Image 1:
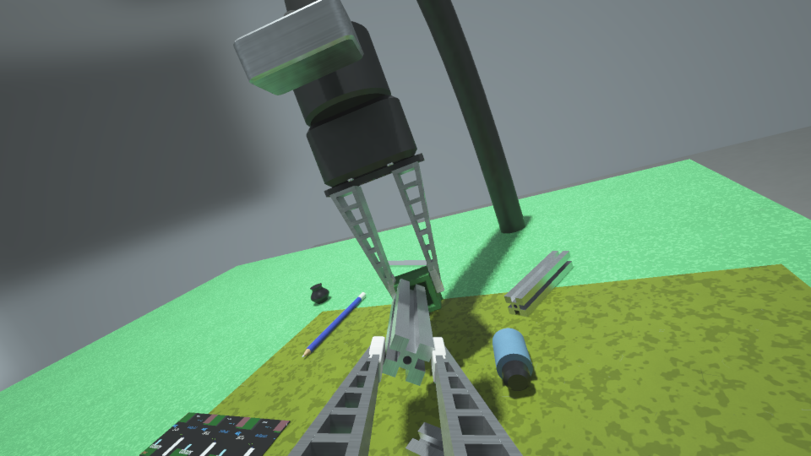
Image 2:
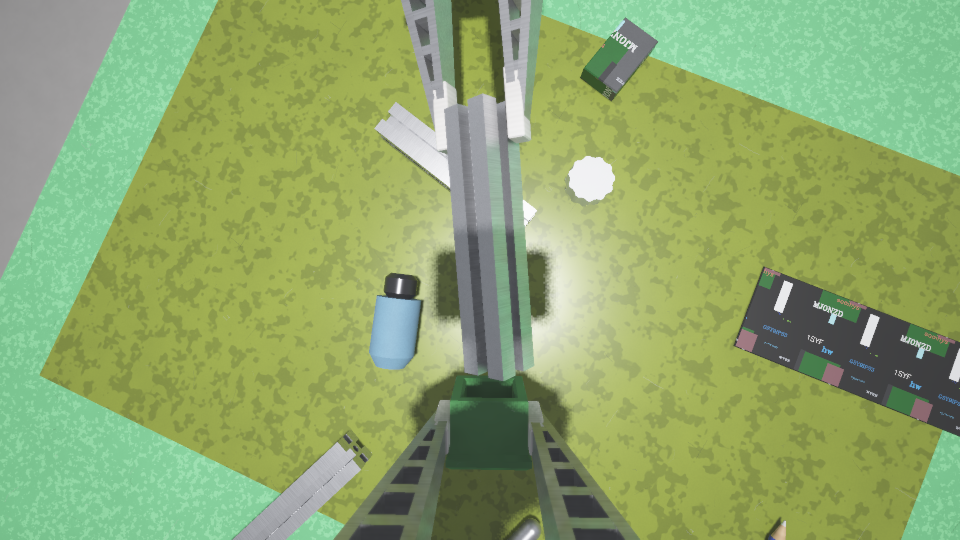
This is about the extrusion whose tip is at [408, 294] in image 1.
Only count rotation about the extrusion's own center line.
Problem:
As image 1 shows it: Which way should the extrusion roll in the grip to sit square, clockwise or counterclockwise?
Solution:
counterclockwise
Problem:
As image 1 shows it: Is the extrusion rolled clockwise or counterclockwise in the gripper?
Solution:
clockwise
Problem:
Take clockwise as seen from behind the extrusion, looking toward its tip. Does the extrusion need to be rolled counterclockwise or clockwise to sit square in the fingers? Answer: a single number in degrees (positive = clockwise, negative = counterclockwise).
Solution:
-19
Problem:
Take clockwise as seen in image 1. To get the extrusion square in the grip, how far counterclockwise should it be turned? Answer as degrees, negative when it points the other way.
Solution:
19
